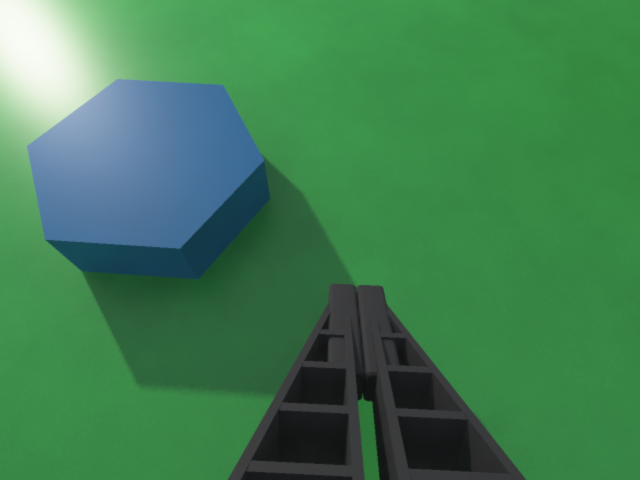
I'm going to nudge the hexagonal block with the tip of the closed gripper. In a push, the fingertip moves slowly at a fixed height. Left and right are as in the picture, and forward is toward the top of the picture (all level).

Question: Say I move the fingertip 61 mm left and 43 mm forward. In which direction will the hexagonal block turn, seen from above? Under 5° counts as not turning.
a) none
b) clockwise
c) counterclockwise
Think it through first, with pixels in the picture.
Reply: The push goes from (355, 295) to (177, 181).
In the picture, it goes mostly left.
The center of mass is at (155, 173). Projected to the push's height, it's at (151, 165).
The push's line passes through the center of mass.
Pushing left, through the center of mass, slides it with almost no turn.
Answer: a
